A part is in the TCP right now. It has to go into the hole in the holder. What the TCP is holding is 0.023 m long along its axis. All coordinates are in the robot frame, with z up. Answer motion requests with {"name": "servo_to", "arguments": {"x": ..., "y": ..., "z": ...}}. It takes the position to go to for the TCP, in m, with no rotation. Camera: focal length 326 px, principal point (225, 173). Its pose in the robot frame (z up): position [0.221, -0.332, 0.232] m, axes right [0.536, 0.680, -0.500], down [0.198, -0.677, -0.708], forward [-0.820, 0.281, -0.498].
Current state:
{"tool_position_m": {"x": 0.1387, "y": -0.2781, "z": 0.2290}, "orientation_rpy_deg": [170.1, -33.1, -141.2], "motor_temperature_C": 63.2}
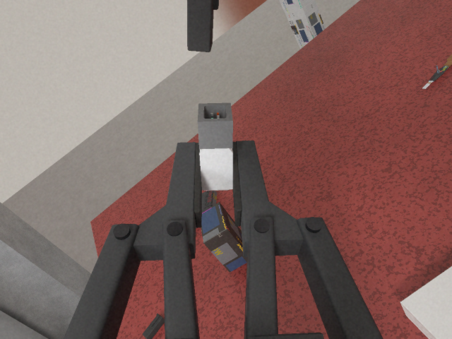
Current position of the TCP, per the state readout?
{"x": 0.1387, "y": -0.2781, "z": 0.2290}
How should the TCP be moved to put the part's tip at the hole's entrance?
{"name": "servo_to", "arguments": {"x": 0.1330, "y": -0.2827, "z": 0.2092}}
